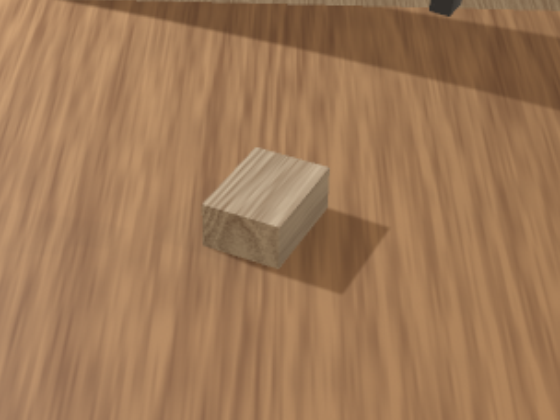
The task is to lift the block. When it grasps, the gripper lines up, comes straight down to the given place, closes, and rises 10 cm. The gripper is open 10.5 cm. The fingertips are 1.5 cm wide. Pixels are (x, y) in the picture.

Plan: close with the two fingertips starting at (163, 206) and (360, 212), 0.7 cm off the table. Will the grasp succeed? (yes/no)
yes
